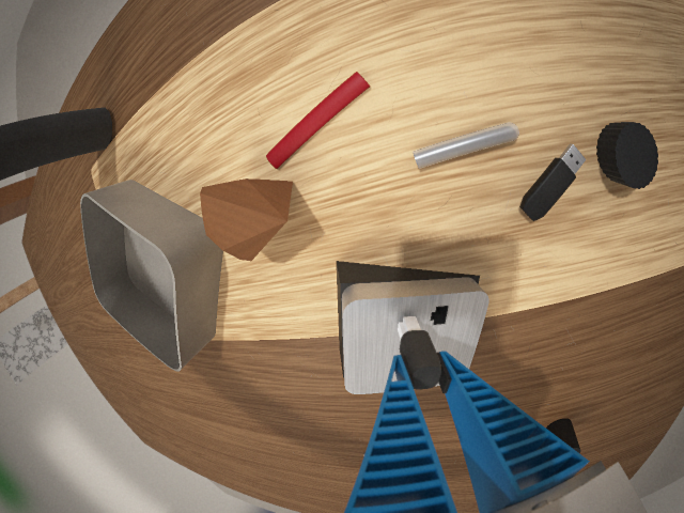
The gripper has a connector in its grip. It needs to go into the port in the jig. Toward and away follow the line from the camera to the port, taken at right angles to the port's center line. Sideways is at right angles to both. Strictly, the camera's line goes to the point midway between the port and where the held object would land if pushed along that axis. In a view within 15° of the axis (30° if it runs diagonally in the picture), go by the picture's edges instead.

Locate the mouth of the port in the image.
x=440, y=315

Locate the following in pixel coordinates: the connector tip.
x=408, y=325

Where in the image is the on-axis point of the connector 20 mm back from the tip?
x=416, y=348

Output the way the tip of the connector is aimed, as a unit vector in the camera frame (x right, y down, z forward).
[0.00, -0.36, 0.93]

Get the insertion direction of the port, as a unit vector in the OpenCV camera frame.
[-0.04, -0.40, 0.92]

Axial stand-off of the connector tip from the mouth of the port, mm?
2.1 mm

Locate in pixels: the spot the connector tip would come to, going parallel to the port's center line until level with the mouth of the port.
x=407, y=323

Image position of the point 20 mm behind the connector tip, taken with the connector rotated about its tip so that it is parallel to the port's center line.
x=417, y=350

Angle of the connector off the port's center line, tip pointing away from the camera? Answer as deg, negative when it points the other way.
3

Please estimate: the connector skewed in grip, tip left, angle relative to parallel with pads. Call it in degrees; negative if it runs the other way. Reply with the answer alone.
-2

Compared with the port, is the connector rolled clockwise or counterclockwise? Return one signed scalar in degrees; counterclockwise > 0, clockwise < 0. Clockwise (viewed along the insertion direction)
-2
